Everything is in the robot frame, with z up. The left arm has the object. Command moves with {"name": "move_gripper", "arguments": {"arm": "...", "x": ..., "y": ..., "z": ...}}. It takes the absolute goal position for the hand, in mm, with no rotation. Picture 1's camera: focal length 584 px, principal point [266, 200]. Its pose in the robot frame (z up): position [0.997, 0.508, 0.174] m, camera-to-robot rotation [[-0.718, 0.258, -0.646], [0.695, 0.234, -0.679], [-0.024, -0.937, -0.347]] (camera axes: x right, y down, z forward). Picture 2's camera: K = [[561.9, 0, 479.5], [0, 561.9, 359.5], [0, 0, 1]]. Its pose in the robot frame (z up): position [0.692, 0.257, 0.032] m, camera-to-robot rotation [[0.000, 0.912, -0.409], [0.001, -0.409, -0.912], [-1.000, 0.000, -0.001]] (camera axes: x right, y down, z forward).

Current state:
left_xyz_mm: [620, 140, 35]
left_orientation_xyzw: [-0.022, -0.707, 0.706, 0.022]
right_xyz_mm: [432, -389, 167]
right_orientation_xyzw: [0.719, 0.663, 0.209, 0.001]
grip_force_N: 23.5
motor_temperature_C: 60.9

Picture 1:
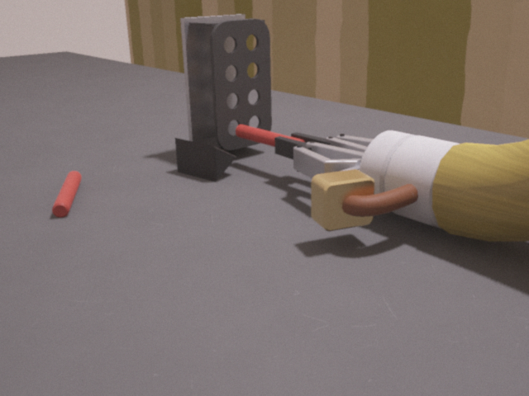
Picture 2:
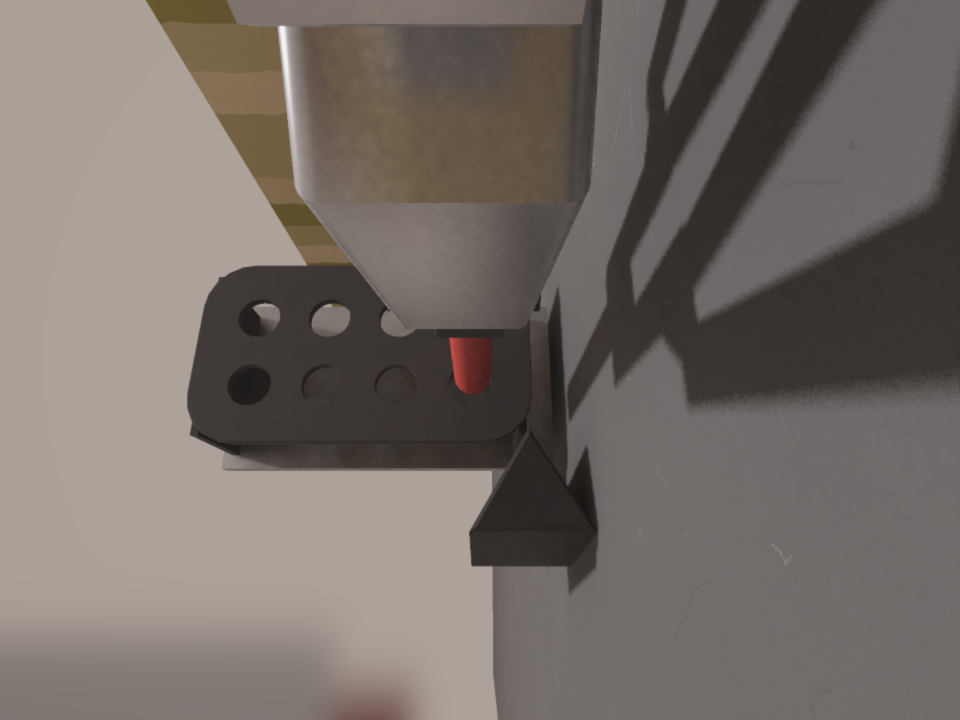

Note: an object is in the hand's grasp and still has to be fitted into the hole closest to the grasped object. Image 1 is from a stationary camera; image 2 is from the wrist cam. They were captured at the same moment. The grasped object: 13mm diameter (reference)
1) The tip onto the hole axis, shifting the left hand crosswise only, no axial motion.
{"name": "move_gripper", "arguments": {"arm": "left", "x": 619, "y": 140, "z": 36}}
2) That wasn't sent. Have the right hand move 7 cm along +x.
{"name": "move_gripper", "arguments": {"arm": "right", "x": 502, "y": -389, "z": 167}}
